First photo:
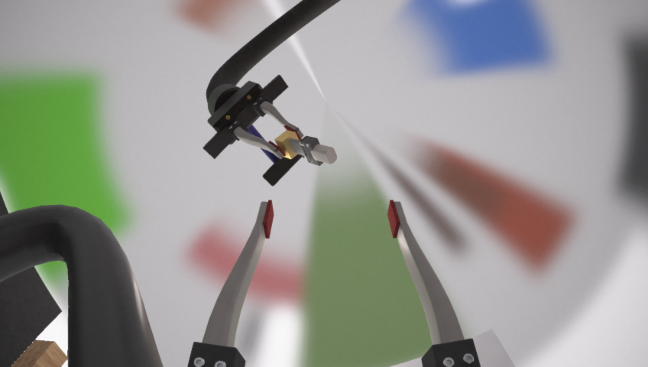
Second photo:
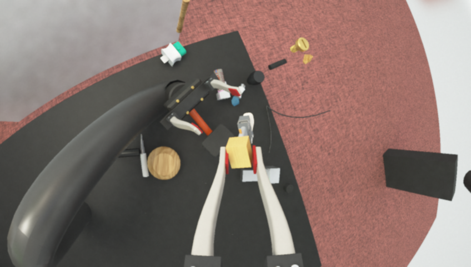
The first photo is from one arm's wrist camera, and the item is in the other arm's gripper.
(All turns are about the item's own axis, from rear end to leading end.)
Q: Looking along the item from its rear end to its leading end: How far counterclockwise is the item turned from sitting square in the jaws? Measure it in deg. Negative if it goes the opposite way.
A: 13
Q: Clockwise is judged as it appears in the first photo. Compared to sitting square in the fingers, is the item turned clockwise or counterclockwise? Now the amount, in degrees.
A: 13° clockwise
